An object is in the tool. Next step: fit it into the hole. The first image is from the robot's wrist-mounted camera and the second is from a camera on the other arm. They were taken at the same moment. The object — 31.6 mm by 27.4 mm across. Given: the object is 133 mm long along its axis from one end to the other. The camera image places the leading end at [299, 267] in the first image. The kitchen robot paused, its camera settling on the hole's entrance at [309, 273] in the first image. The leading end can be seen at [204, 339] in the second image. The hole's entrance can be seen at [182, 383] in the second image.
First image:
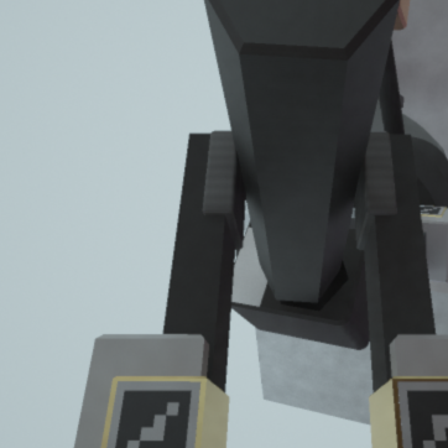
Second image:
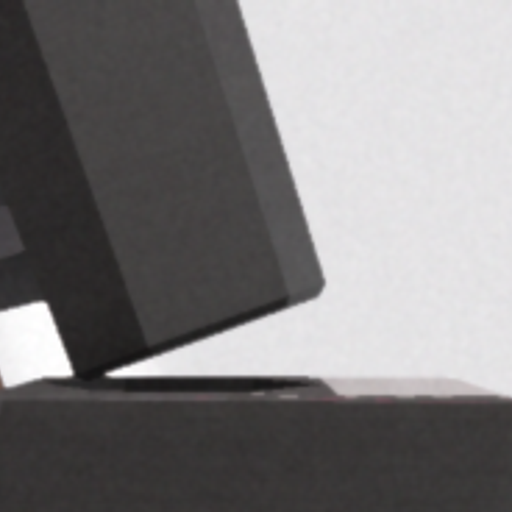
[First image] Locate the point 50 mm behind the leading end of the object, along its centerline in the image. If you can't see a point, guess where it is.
[299, 213]

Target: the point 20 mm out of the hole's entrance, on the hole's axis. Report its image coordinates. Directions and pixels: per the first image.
[292, 251]

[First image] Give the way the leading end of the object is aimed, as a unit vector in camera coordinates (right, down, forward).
[-0.01, 0.48, 0.88]

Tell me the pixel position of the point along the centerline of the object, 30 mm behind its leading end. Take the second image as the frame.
[110, 69]

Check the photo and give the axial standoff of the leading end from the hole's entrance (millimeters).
5 mm

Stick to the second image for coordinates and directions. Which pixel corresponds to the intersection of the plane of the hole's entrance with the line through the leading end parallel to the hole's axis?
[204, 383]

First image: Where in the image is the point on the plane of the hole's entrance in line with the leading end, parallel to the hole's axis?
[303, 272]

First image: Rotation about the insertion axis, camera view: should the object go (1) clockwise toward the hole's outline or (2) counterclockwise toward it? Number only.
1

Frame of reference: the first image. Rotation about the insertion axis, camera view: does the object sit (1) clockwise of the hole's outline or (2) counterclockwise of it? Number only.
2

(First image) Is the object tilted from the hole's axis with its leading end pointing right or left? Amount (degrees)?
left, 18.6 deg

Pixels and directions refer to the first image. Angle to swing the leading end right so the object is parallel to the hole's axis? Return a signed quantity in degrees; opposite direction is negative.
18.6

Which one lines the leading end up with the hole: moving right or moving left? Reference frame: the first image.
right

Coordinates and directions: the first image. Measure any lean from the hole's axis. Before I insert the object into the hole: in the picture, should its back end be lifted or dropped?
Lifted

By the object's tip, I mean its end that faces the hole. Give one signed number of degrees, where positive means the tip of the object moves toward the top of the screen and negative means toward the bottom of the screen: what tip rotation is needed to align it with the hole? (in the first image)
-5.9

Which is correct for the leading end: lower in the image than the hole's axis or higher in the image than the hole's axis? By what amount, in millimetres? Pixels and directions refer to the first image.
higher, 1 mm
